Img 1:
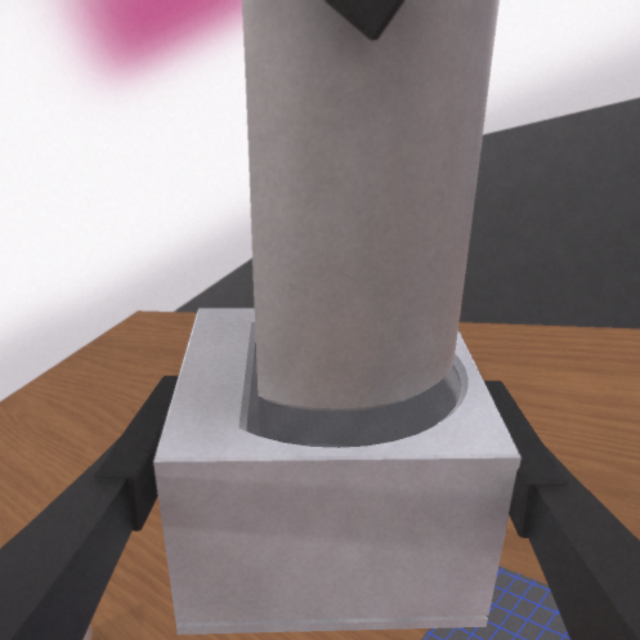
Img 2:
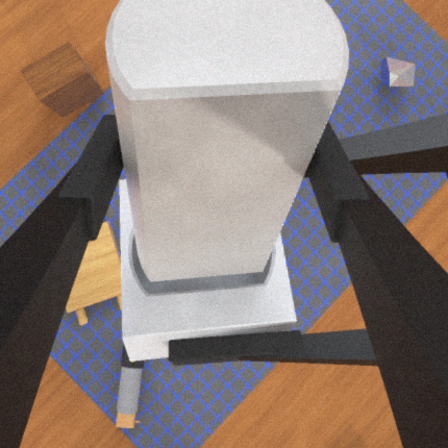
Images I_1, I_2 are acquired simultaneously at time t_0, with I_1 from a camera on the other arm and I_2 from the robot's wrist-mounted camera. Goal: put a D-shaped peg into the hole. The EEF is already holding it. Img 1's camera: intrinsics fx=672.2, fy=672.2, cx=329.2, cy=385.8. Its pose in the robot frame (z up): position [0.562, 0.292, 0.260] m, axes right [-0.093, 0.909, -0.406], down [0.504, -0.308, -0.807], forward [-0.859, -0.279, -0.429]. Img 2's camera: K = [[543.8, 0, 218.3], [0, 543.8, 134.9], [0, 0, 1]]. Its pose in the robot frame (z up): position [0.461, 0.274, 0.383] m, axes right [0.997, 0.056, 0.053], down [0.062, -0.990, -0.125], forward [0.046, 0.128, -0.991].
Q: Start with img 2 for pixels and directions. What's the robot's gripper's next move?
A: It's lined up and straight, so slide it straight in.
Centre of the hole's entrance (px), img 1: (330,368)
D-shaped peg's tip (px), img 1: (331,350)
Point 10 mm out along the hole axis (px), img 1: (332,312)
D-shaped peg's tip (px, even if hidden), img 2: (203,241)
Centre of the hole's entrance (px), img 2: (202,245)
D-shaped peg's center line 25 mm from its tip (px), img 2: (207,205)
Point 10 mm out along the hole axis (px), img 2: (204,232)
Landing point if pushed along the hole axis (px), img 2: (202,245)
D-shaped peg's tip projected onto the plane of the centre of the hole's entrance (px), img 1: (331,368)
